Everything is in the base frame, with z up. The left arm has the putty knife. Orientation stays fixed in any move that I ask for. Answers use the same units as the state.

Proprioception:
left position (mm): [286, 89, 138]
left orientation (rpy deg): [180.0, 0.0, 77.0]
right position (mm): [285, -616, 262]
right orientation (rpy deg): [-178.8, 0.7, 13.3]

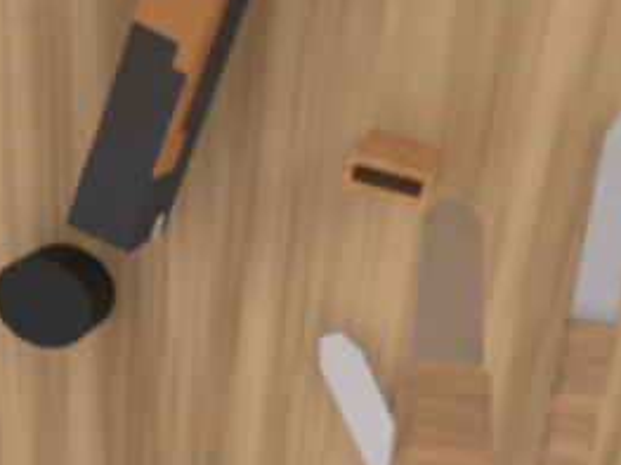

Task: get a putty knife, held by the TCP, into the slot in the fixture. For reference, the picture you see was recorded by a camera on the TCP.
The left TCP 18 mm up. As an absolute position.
[286, 89, 156]
